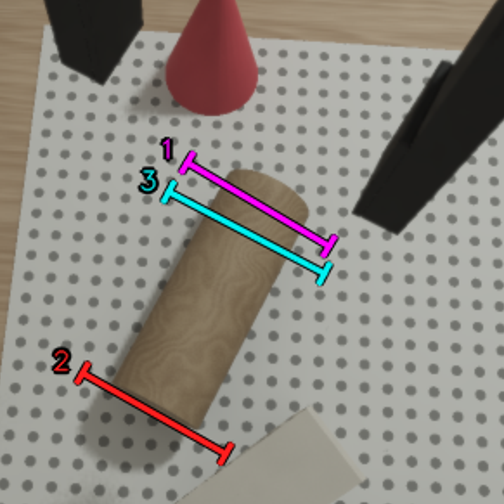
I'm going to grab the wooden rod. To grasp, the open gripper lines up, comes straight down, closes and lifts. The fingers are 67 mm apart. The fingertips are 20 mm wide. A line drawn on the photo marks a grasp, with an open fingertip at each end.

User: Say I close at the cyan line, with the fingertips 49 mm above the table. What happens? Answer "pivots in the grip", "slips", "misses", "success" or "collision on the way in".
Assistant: misses
